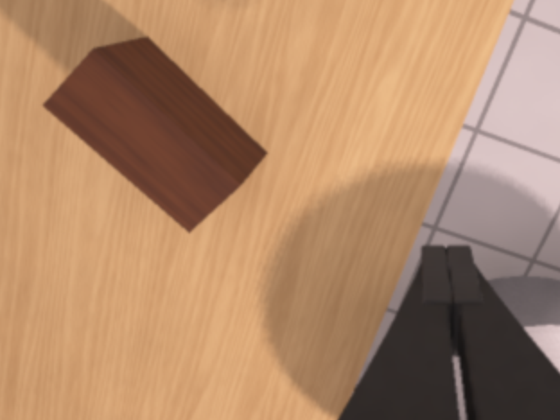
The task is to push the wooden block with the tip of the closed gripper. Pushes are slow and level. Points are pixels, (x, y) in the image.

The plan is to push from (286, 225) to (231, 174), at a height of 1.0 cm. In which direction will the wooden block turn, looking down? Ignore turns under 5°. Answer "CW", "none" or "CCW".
none
